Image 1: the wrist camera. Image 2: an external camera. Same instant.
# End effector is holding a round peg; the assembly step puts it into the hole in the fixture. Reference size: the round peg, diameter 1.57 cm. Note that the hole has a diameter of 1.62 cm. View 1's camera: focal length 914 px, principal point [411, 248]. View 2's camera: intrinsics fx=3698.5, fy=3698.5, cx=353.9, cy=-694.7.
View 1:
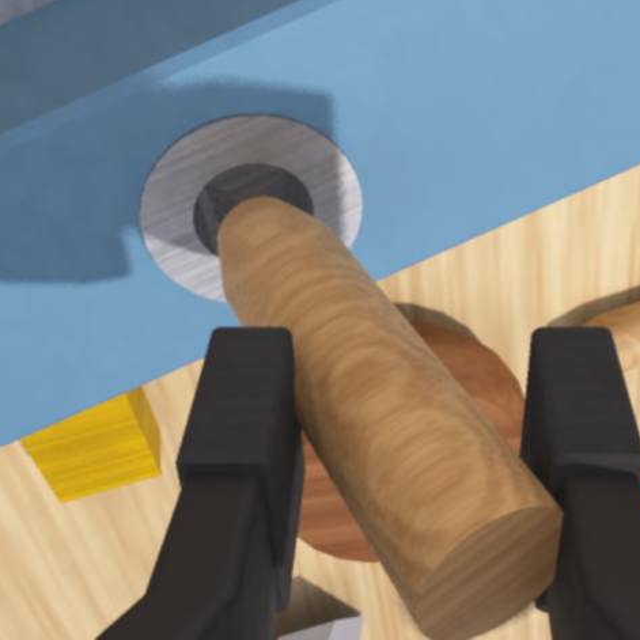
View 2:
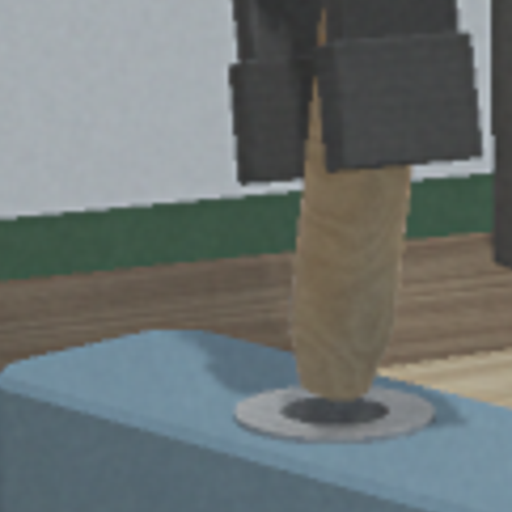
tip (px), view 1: [257, 232]
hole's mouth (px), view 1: [254, 216]
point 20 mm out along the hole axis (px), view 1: [270, 305]
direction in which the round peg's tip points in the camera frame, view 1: [-0.47, -0.51, 0.73]
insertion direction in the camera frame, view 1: [-0.23, -0.55, 0.80]
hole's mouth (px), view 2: [334, 410]
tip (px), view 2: [334, 382]
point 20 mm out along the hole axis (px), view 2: [334, 274]
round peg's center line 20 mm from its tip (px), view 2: [348, 257]
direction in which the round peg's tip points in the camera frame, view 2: [-0.10, 0.98, 0.19]
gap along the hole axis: 4 mm
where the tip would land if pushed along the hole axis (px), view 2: [334, 410]
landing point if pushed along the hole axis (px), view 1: [254, 216]
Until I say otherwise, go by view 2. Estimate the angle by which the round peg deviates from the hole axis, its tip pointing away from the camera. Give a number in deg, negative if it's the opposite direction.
13
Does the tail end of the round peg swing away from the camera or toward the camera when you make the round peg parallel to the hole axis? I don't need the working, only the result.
away
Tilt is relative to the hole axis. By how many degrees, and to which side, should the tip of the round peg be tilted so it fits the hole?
6° to the right
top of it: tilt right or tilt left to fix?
left
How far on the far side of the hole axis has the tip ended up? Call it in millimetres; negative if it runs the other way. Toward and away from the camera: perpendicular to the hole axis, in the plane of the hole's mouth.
0
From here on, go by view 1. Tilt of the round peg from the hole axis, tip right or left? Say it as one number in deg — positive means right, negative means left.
-14
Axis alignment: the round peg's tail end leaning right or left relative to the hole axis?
right
